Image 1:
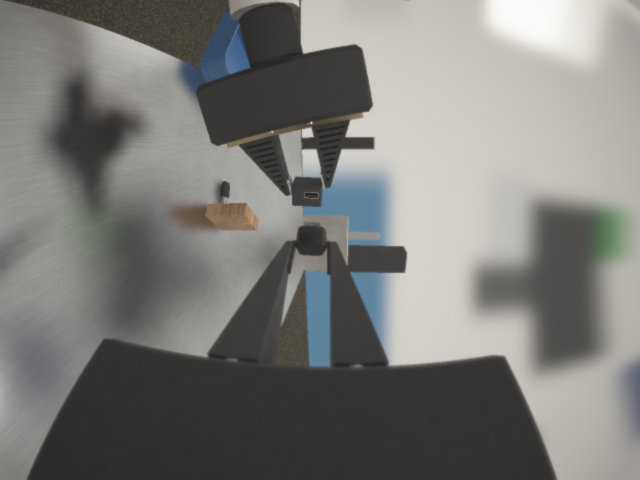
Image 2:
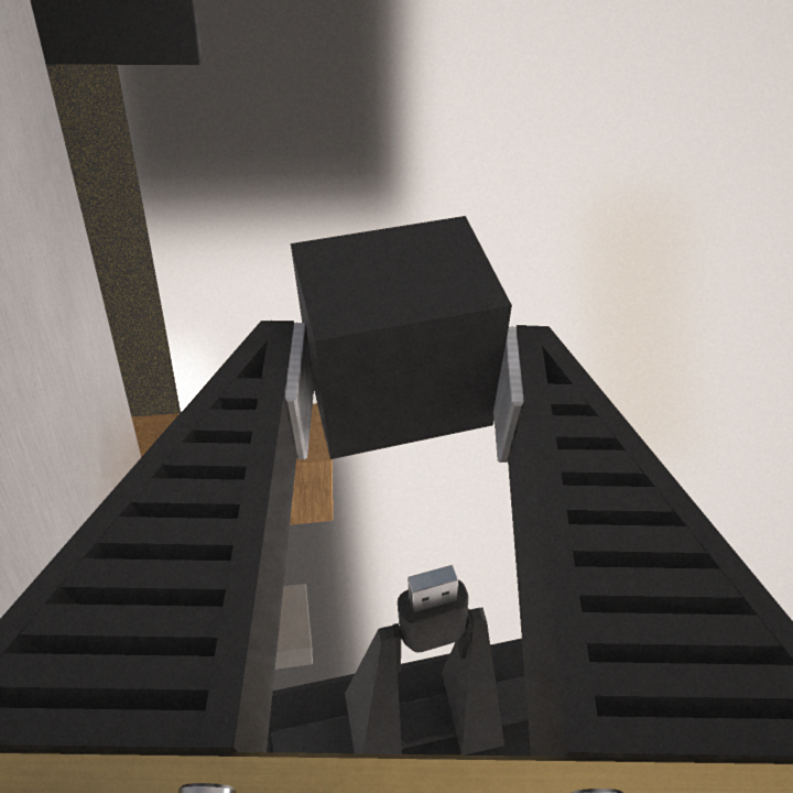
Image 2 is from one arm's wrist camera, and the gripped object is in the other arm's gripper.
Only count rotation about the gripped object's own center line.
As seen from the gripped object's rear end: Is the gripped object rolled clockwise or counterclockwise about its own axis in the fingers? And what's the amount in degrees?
4° clockwise

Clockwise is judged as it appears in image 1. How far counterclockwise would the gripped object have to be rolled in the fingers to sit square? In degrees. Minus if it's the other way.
4
